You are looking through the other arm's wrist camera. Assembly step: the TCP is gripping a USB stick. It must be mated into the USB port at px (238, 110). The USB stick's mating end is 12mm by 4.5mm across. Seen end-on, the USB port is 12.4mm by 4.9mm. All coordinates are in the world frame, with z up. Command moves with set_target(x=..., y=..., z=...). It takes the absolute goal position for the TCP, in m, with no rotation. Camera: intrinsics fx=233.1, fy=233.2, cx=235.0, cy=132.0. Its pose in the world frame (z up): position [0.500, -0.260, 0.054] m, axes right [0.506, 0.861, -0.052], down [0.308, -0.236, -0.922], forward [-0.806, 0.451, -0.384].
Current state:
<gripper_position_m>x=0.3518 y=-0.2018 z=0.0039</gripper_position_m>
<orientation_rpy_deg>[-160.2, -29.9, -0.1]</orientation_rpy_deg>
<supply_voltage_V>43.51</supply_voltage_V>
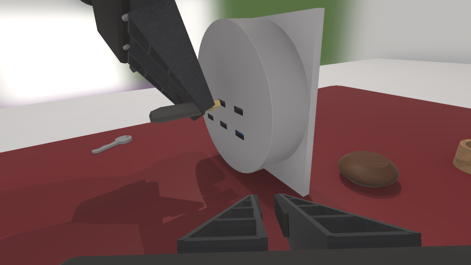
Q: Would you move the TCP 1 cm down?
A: set_target(x=0.3518, y=-0.2018, z=-0.0061)
